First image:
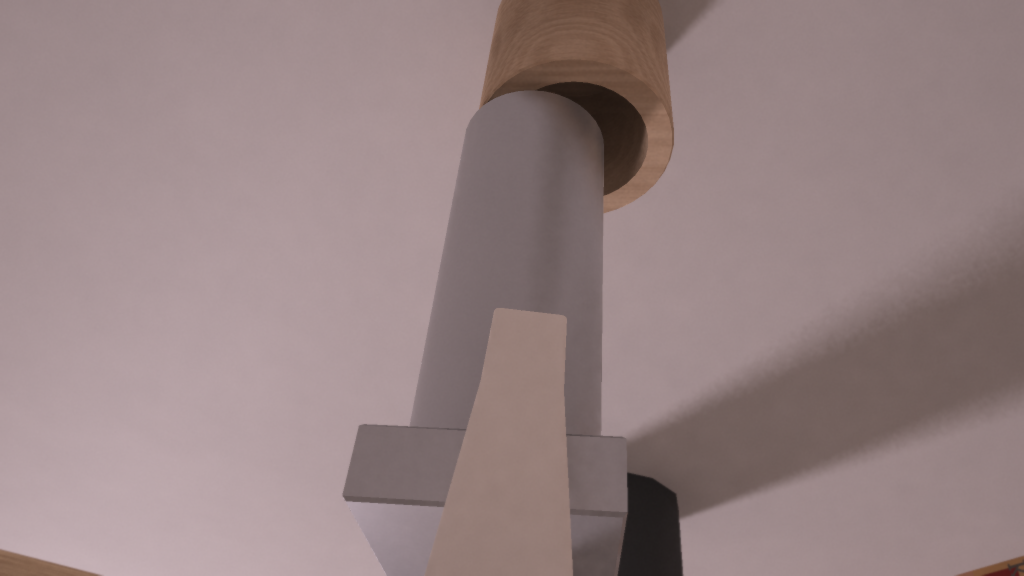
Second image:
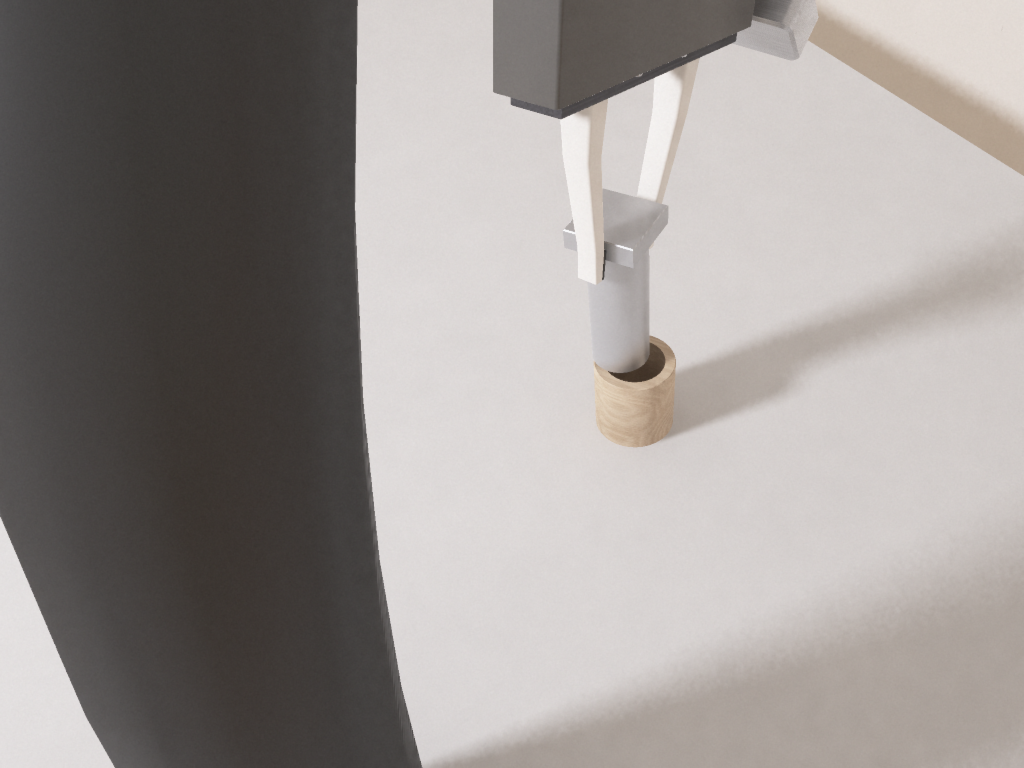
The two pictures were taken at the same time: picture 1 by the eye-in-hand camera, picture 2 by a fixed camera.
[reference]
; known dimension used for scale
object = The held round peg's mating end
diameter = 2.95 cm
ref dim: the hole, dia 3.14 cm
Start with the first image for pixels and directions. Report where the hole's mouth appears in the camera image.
(573, 145)
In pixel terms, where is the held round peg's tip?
(533, 148)
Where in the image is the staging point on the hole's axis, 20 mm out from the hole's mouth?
(570, 210)
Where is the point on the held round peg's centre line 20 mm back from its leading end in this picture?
(526, 216)
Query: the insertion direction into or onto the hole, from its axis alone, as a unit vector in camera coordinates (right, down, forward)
[0.08, -0.75, 0.66]
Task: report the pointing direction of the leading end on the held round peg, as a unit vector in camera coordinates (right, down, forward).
[0.08, -0.77, 0.63]
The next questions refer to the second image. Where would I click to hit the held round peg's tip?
(620, 352)
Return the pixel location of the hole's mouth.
(634, 360)
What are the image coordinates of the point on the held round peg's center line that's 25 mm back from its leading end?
(619, 316)
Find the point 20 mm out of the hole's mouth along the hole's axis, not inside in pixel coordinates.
(634, 331)
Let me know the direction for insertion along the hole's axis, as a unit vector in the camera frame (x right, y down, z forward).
[0.09, 0.69, 0.71]
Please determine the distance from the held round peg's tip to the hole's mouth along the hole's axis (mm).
1.9 mm
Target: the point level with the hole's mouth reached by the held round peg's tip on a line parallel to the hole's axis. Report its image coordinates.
(620, 354)
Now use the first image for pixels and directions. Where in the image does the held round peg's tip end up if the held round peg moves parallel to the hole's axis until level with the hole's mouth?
(534, 143)
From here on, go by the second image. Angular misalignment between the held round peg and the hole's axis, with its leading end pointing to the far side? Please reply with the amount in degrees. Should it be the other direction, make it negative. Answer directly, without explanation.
2
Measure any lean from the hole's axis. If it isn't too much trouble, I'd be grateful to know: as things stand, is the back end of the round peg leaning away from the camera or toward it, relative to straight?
Toward
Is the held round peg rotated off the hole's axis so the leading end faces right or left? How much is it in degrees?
Right, 1 degree
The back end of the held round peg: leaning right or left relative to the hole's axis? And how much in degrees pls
Left, 1 degree
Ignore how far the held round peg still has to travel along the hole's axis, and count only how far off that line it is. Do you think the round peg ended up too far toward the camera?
No
